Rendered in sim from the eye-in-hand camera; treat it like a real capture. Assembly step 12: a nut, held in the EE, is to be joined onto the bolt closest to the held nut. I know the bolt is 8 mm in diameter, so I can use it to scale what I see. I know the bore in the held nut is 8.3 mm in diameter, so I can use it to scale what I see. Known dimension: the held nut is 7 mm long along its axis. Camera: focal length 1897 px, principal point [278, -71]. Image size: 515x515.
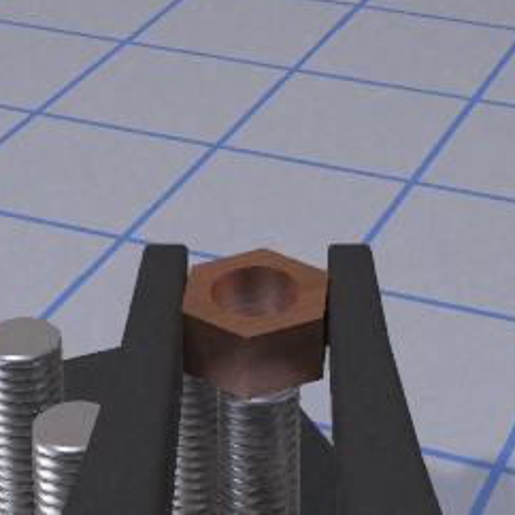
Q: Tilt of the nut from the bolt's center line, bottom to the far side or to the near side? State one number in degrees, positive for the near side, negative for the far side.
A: -3.0
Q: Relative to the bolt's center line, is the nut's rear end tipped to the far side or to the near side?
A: near side
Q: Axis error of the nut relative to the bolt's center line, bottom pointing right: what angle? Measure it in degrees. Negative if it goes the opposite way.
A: 0.5
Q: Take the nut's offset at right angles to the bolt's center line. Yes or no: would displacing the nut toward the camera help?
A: No
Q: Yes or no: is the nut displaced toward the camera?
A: Yes
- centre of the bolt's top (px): [258, 377]
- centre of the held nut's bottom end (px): [256, 353]
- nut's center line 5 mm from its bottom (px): [256, 307]
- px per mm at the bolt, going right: 10.7
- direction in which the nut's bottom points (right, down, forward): [0.01, 0.92, 0.38]
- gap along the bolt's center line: 4 mm
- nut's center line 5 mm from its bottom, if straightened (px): [256, 306]
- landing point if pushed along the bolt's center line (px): [256, 389]
